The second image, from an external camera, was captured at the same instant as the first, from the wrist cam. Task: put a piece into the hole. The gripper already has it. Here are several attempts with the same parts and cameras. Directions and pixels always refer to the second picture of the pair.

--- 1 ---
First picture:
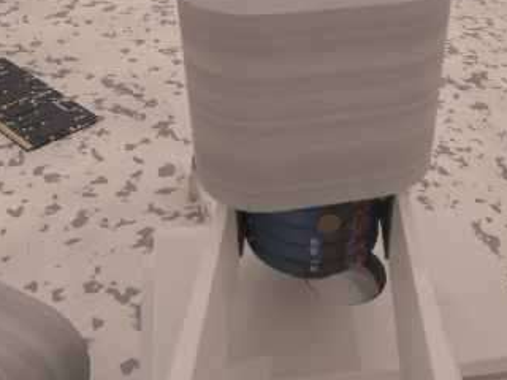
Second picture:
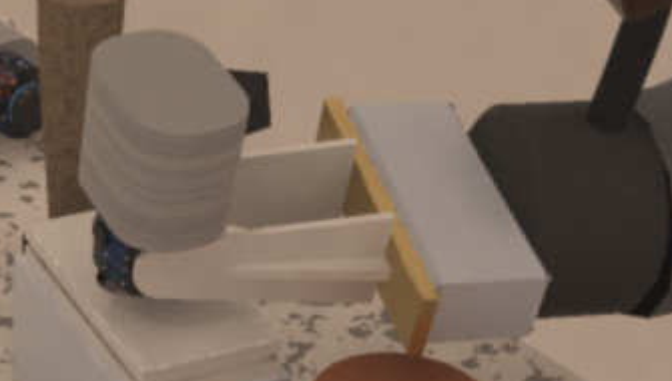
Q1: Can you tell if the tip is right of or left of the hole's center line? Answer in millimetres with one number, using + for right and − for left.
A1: +3

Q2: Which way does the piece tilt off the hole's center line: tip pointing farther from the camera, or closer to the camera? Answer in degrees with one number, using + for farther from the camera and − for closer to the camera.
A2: +6.9
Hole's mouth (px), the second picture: (130, 277)
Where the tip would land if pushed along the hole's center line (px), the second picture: (139, 293)
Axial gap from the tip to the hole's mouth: 7 mm

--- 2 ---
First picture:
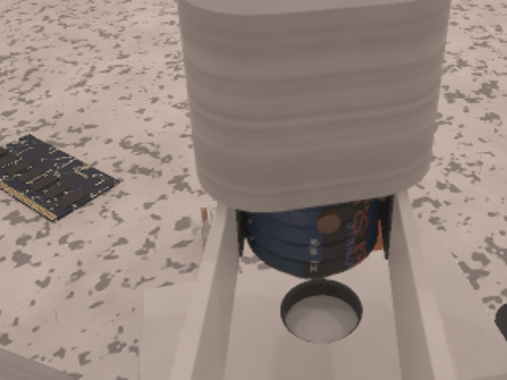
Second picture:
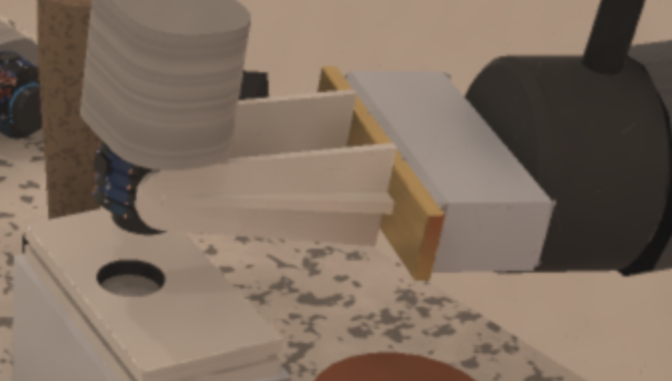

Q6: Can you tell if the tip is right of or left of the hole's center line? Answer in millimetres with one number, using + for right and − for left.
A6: +3

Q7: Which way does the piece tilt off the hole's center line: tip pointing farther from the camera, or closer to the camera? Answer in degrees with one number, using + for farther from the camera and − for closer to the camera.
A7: -2.7
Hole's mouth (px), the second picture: (130, 277)
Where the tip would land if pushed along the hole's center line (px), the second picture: (139, 280)
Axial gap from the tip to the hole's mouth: 24 mm

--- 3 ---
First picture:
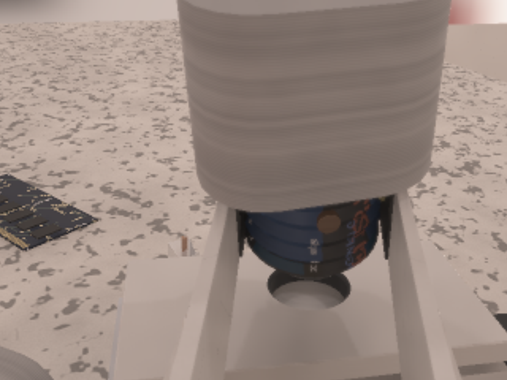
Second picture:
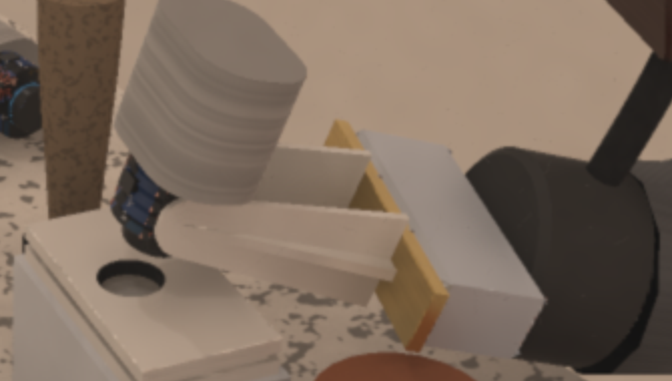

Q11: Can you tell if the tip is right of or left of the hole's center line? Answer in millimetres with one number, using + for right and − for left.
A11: +6

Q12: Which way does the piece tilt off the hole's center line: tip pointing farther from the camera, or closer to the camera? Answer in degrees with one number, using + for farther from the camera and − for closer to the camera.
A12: -1.6
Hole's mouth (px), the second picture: (130, 277)
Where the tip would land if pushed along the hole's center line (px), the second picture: (148, 276)
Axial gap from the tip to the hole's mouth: 15 mm

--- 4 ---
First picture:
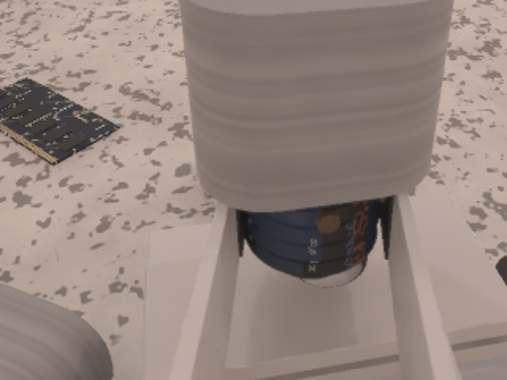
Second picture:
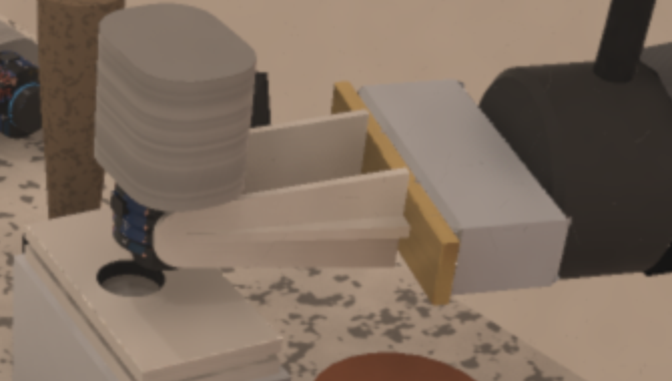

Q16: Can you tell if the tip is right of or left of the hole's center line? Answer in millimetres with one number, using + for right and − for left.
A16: +10

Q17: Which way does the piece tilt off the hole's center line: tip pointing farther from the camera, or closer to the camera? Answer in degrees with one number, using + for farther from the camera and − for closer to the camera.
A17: -0.4
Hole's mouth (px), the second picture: (130, 277)
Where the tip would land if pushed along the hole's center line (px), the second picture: (160, 283)
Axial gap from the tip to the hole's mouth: 11 mm
